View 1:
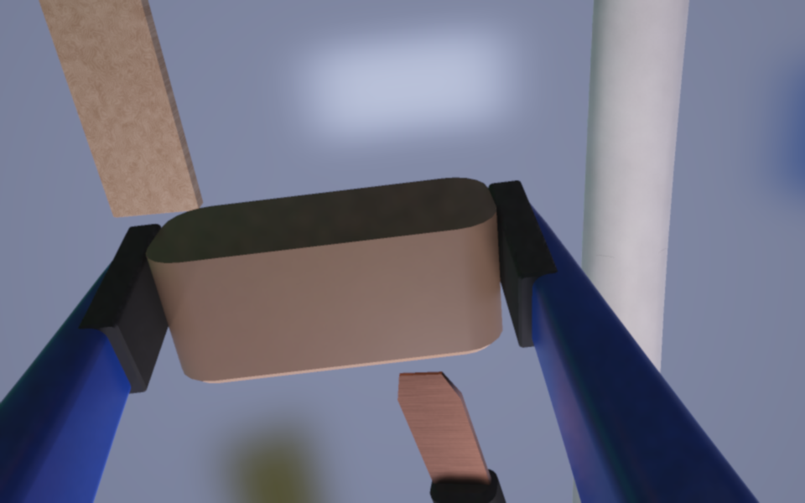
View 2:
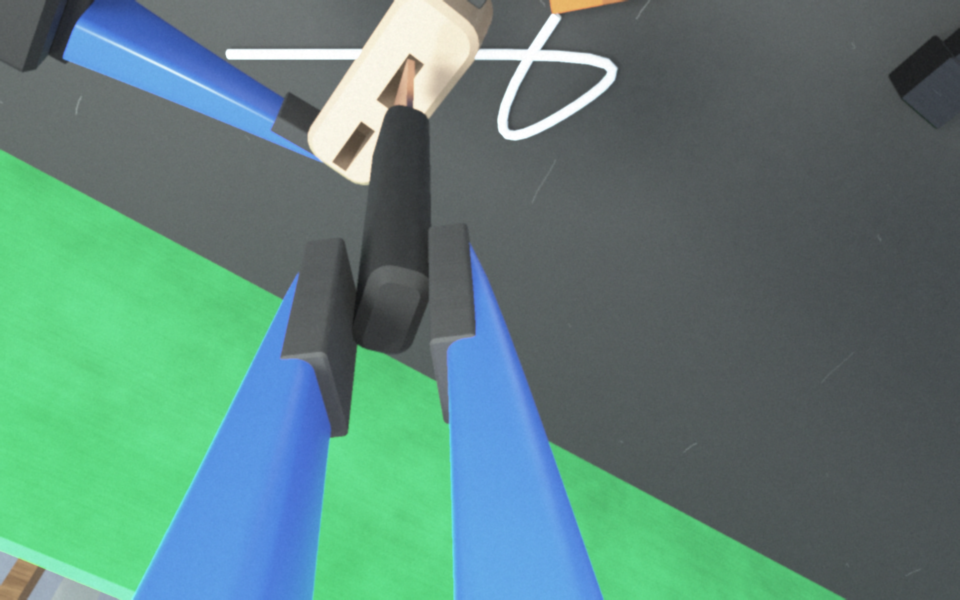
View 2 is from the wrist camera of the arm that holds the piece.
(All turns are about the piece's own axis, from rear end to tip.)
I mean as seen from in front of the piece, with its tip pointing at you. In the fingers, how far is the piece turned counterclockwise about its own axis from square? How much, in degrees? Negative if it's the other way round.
25.4

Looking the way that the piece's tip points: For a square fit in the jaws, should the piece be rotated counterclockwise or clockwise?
Counterclockwise
